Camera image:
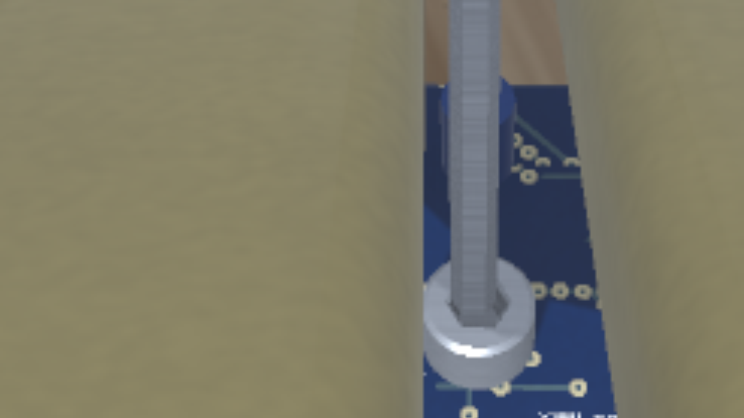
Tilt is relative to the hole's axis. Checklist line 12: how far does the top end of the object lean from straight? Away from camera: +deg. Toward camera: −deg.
5°

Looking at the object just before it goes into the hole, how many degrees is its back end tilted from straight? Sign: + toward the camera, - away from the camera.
-5°

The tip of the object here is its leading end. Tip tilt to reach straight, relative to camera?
5° away from the camera.
